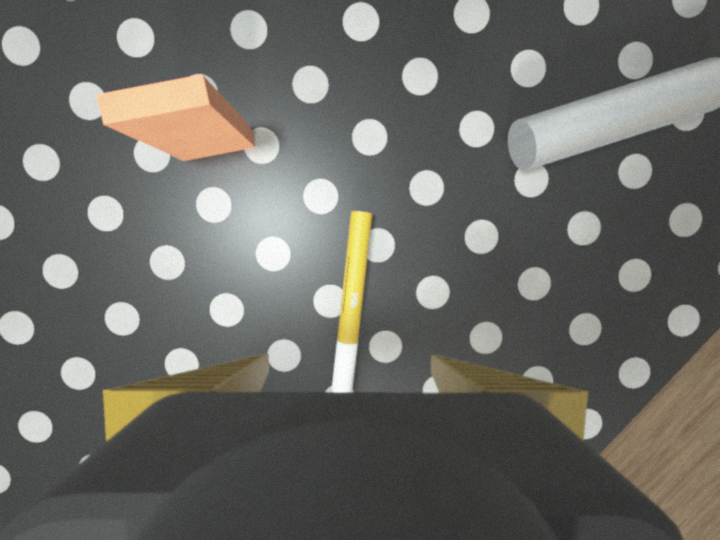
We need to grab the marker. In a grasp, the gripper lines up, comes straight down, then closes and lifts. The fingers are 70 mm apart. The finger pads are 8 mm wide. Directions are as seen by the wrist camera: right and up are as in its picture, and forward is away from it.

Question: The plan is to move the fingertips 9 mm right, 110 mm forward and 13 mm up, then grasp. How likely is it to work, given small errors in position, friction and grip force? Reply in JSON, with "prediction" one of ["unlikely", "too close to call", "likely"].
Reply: {"prediction": "too close to call"}
